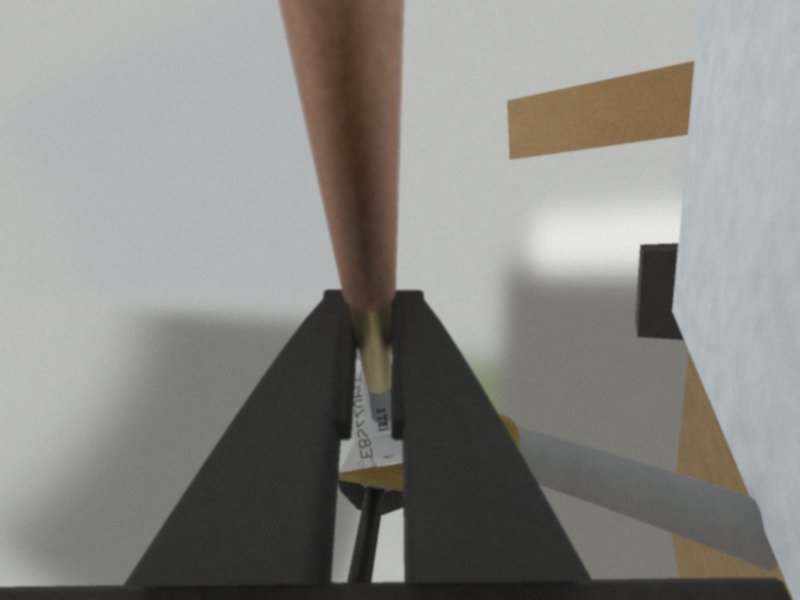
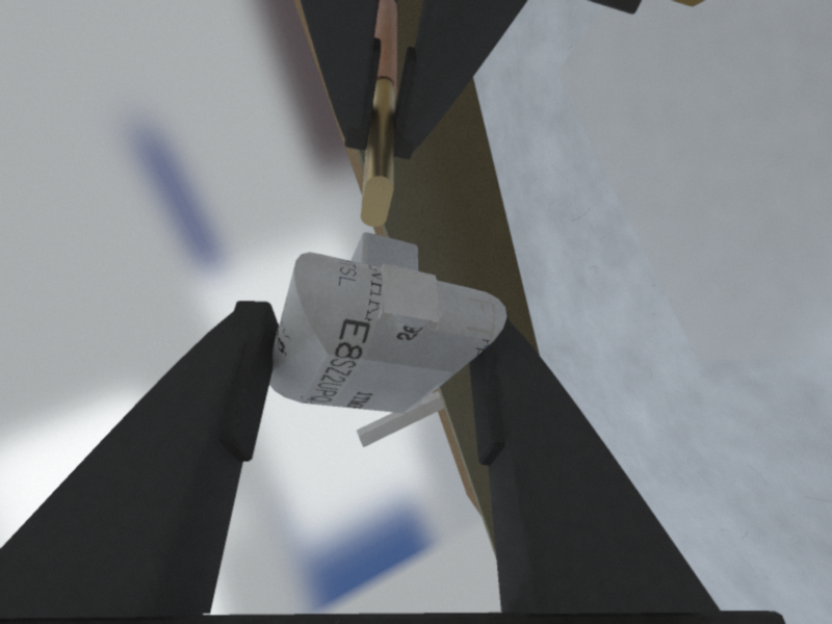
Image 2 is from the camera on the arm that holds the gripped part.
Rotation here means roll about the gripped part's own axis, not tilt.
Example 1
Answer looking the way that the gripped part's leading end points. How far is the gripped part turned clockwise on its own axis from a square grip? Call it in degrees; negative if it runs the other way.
+19
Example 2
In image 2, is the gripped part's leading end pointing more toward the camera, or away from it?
away
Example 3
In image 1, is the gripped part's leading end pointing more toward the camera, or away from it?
toward
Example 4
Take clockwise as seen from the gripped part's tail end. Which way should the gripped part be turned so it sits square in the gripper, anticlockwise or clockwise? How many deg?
anticlockwise, 19 degrees
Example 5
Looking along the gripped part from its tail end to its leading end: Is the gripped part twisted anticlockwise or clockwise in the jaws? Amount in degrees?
clockwise, 19 degrees
